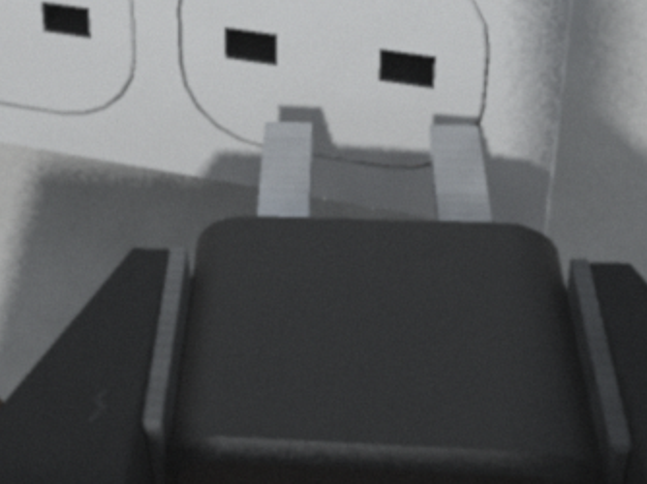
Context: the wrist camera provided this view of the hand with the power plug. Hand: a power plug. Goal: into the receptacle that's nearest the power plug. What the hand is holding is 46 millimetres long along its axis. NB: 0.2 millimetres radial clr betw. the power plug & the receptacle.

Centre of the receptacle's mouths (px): (327, 57)
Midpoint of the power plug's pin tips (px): (370, 131)
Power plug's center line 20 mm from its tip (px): (374, 264)
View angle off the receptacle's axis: 37 degrees
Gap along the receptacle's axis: 5 mm
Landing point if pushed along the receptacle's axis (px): (375, 106)
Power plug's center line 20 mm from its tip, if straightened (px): (348, 244)
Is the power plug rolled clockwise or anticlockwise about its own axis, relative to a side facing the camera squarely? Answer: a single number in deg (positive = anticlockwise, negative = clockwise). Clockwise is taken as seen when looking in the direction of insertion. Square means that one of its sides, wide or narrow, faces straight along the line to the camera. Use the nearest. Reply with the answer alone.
-1
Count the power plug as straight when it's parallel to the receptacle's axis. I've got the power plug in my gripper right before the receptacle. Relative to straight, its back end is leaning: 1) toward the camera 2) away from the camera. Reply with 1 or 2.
2
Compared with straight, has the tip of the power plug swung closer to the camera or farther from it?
closer
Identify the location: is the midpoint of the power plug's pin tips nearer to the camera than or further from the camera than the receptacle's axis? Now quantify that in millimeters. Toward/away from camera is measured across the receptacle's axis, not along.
6 mm further
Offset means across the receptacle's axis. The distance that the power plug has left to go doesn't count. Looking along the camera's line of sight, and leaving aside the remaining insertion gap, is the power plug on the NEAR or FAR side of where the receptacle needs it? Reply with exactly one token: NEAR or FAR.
FAR
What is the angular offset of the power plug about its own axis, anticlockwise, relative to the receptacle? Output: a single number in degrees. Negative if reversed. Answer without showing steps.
2
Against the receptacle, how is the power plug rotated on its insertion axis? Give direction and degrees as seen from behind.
Anticlockwise 2°
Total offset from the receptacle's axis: 10 mm
